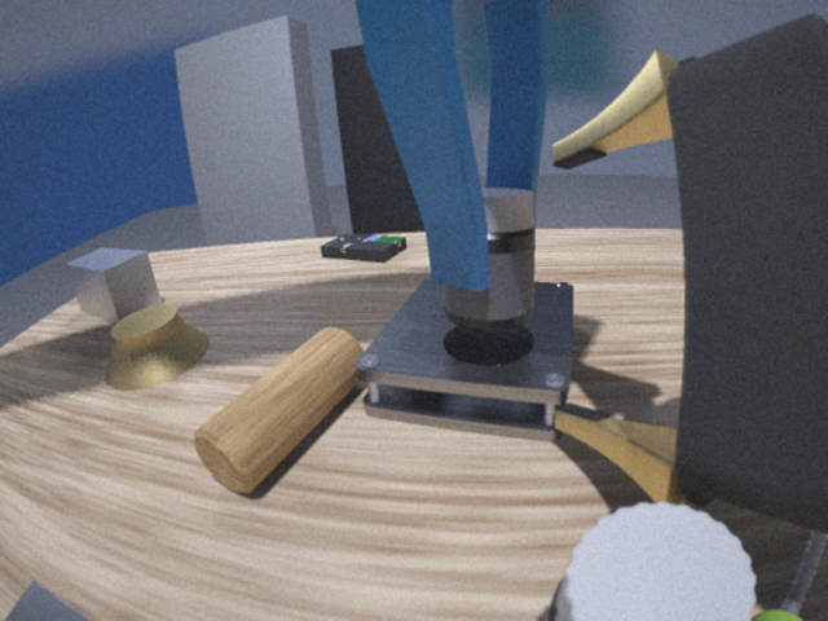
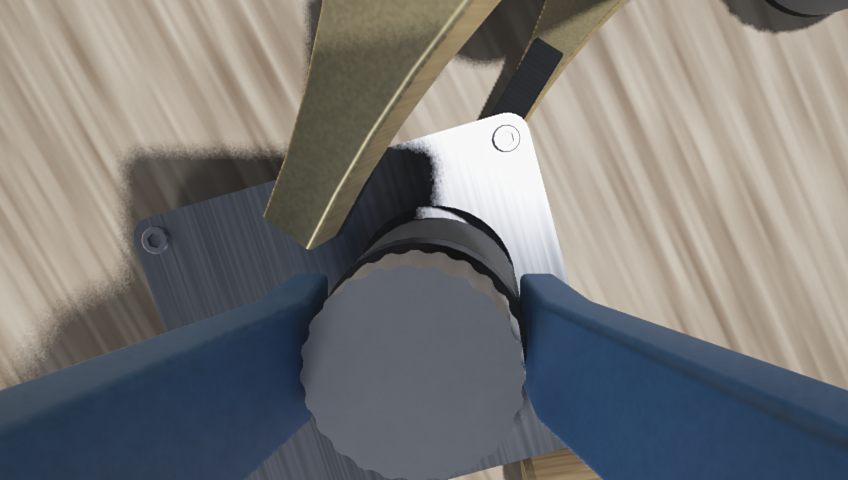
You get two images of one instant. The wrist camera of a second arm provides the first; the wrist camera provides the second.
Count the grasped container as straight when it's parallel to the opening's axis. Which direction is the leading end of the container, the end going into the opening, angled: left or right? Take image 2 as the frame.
right

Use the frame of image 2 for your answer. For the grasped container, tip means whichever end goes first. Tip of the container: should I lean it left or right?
Left.
